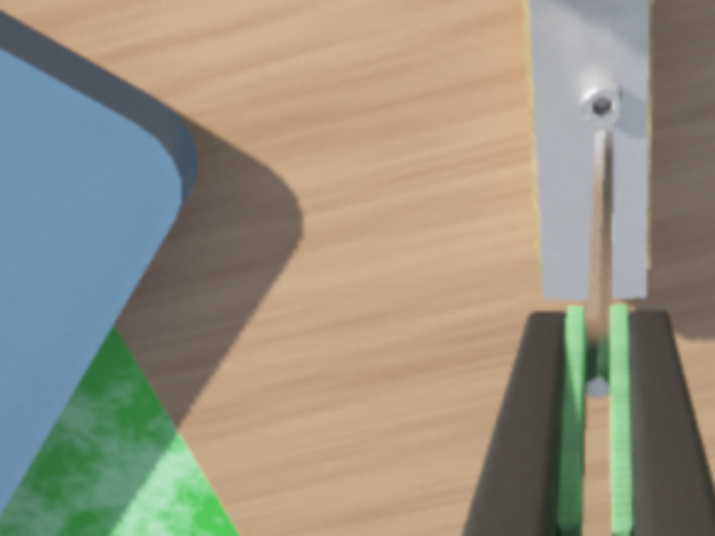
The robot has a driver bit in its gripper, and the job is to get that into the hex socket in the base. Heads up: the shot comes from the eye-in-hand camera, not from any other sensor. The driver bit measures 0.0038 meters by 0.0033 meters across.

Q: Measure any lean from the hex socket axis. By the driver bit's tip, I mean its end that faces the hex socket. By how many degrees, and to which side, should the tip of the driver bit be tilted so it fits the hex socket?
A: 2.4° to the left

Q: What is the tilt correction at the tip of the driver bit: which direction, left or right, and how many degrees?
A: Left, 2.4°
